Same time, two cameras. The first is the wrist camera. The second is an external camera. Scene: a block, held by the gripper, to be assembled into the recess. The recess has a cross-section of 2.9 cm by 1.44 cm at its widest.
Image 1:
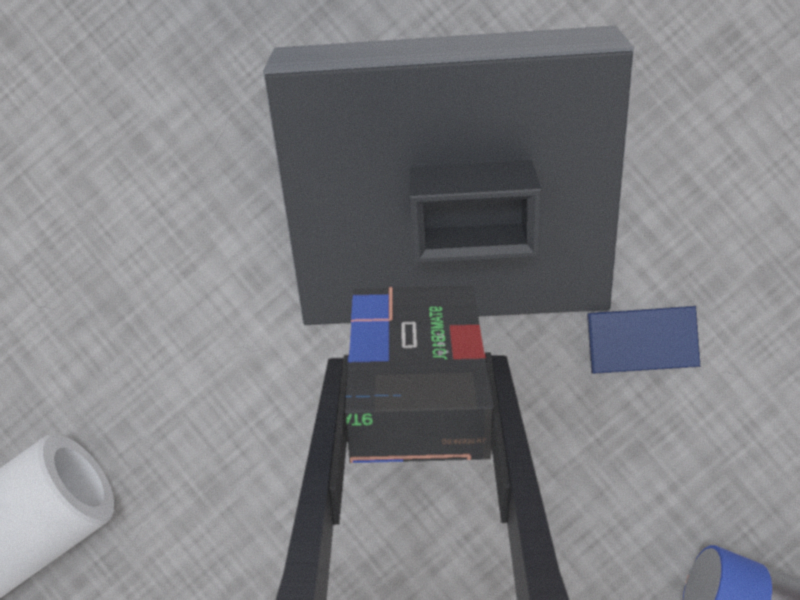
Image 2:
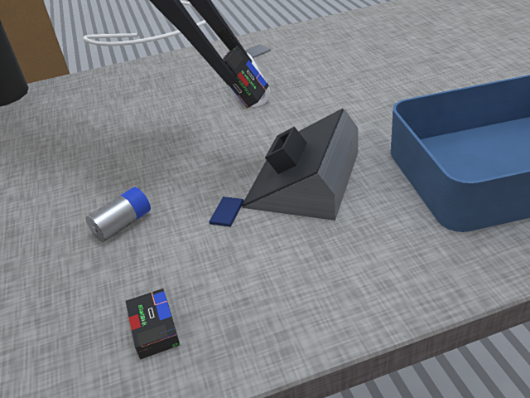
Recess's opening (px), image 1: (476, 227)
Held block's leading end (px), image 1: (413, 310)
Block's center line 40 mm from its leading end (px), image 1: (419, 421)
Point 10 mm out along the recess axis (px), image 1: (478, 245)
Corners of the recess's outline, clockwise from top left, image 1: (423, 207), (528, 201), (527, 247), (425, 252)
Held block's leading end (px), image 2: (258, 96)
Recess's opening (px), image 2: (279, 141)
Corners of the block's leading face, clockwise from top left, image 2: (258, 92), (269, 85), (258, 102), (247, 108)
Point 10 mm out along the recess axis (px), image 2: (272, 133)
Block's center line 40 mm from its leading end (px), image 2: (229, 60)
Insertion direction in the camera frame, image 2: [0.60, 0.71, 0.36]
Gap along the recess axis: 40 mm
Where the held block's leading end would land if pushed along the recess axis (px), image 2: (285, 131)
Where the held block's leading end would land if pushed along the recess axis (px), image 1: (412, 232)
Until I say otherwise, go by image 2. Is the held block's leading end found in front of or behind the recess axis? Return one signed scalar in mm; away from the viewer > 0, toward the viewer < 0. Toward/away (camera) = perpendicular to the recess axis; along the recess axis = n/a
+15
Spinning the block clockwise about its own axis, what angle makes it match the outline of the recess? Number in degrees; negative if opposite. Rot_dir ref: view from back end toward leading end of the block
-2.3
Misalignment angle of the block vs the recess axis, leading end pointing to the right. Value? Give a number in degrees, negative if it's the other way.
+0.6
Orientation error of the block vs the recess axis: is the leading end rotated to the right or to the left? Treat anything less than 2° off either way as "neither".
neither
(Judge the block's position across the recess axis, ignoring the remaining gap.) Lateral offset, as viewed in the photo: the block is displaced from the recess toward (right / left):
Right
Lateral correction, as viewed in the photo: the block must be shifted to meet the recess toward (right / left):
Left
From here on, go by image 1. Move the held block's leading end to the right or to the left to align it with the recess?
Right
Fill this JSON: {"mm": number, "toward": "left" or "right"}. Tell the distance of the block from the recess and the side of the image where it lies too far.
{"mm": 18, "toward": "left"}
